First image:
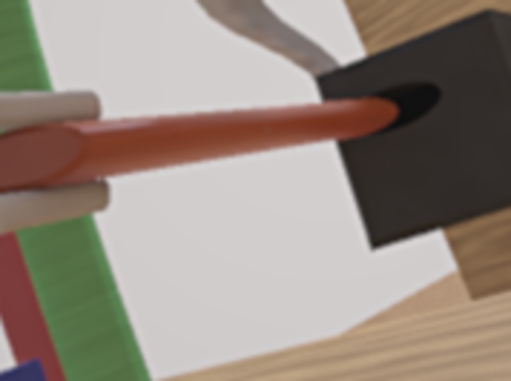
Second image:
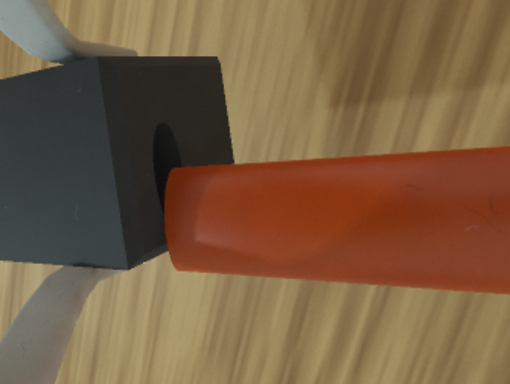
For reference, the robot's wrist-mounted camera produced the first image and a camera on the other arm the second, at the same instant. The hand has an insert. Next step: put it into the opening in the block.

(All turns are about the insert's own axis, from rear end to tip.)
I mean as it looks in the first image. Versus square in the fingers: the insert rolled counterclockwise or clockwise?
counterclockwise
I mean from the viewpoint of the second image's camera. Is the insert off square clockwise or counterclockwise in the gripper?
counterclockwise
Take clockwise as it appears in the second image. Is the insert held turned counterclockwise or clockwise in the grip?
counterclockwise
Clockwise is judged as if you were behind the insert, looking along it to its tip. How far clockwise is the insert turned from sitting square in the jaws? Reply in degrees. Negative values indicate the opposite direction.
-5
